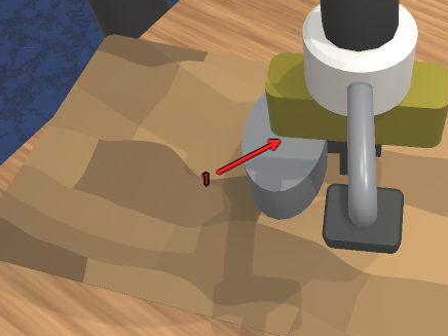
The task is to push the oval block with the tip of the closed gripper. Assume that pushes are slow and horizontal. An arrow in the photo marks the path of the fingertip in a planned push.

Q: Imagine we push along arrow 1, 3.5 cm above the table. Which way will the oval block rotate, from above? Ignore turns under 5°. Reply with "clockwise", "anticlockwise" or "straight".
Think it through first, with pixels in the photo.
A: The push goes from (218, 172) to (278, 141).
In the photo, it goes mostly right.
The center of mass is at (286, 148). Projected to the push's height, it's at (285, 138).
The push's line passes through the center of mass.
Pushing right, through the center of mass, slides it with almost no turn.
Answer: straight
